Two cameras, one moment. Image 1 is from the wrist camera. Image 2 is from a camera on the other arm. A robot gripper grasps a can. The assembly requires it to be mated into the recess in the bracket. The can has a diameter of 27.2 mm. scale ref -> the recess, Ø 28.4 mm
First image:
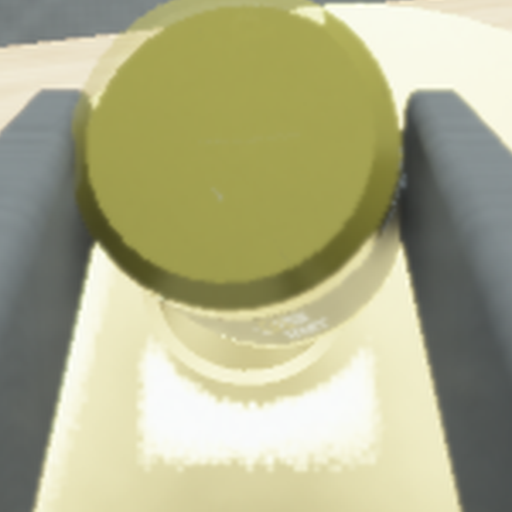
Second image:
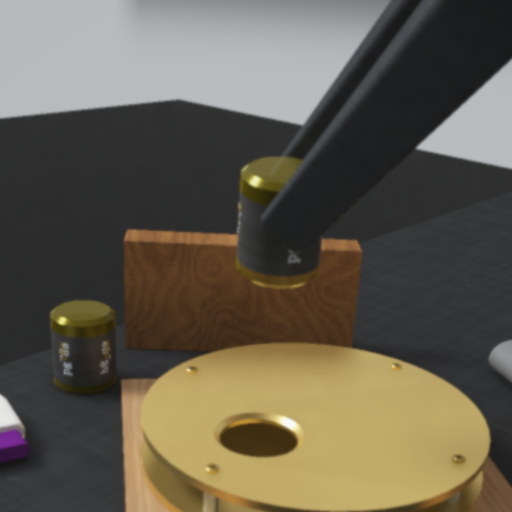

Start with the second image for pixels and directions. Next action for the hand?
Tilt the can's top 7.4 deg to the far side, pivoting on its leading end. Move the can 2.7 mm left and 3.2 mm to the near side. Then push it straight in.
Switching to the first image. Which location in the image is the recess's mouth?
(248, 273)
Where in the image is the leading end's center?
(276, 217)
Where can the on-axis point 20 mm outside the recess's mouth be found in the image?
(248, 252)
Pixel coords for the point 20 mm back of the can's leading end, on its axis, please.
(252, 176)
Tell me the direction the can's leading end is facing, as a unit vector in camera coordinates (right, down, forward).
[0.11, 0.30, 0.95]
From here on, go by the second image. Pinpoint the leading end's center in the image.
(277, 272)
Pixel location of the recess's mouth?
(259, 433)
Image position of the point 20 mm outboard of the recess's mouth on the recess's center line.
(262, 383)
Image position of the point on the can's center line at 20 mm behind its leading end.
(281, 215)
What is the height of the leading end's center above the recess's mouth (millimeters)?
59.9
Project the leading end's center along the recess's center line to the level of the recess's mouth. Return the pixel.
(266, 430)
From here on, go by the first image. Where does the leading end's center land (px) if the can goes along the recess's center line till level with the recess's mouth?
(268, 292)
